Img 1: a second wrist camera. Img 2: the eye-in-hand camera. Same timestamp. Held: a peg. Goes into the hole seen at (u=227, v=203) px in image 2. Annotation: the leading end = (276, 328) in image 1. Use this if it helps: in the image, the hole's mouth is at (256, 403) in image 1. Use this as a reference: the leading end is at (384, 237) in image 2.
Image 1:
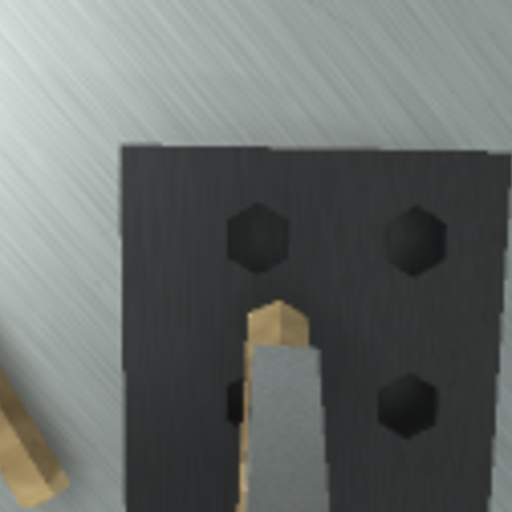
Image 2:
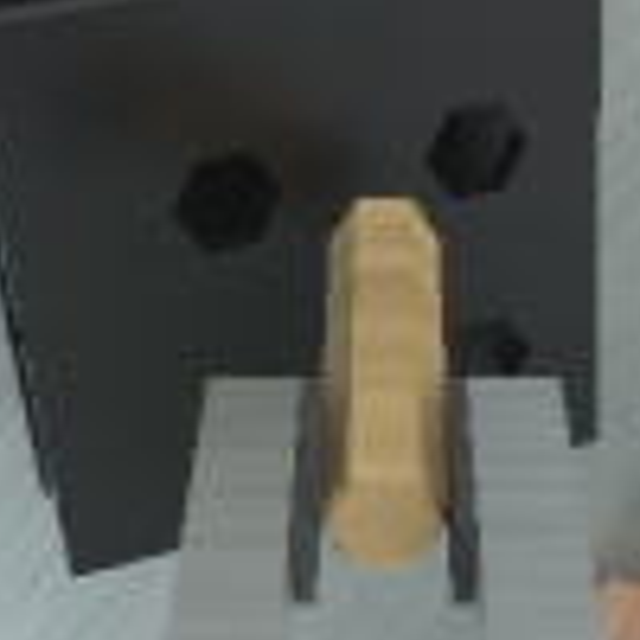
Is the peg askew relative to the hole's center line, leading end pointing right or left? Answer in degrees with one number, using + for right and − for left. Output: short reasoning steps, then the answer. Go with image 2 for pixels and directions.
Leading end at (384, 237)
50 mm back along its center line: (383, 449)
If it were straight, that would be at (544, 425)
The difference has a component of 152.6 px left
At about 8.95 px/mm, that's 152.6 / 8.95 = 17.1 mm
Its back end leans asin(17.1 / 50) = 20° that way, so its leading end points right
=> 20
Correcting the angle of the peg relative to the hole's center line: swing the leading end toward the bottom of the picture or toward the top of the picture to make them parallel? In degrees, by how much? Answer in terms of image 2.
1° down
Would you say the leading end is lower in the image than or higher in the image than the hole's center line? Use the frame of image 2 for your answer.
Lower
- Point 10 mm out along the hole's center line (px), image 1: (255, 412)
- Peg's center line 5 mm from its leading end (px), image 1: (276, 340)
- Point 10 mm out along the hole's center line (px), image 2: (249, 233)
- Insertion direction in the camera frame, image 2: [-0.34, -0.50, 0.80]
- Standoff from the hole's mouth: 10.8 mm
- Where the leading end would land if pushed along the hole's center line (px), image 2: (356, 205)
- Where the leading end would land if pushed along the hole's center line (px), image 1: (276, 323)
